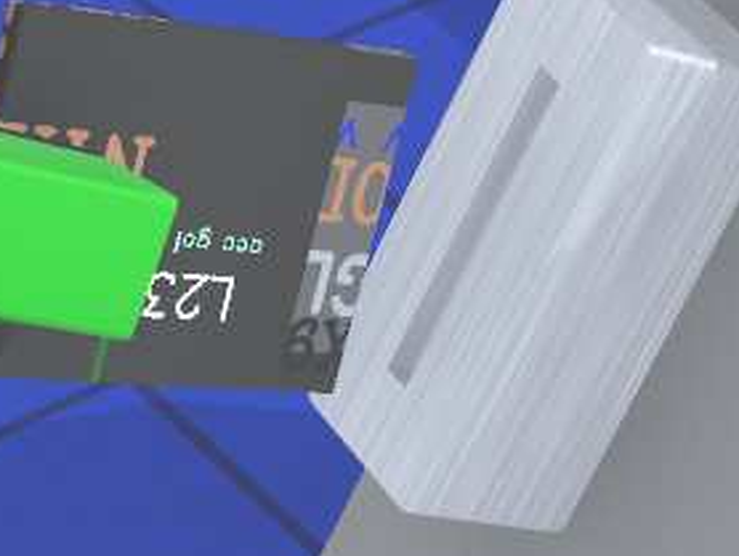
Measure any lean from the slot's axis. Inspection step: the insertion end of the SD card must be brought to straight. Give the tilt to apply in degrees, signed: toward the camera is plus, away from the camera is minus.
2°
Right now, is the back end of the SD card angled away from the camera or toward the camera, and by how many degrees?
Toward the camera, 2 degrees
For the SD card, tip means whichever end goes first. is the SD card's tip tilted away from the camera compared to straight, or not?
yes
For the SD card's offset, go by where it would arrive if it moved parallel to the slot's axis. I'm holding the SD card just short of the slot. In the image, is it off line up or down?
down
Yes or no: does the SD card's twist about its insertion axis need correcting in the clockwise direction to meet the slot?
Yes
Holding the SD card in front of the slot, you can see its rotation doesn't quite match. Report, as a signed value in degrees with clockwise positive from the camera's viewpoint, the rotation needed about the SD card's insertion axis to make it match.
+13 degrees
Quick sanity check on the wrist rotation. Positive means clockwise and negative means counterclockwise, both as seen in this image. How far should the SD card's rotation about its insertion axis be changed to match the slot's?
13°
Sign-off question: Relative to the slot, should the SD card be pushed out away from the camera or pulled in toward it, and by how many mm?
In toward the camera, 2.7 mm
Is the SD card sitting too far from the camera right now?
Yes
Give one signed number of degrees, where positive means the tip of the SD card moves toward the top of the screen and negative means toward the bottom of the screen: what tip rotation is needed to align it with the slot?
-5
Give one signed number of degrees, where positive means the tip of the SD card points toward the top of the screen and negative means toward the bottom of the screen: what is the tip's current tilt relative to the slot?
5
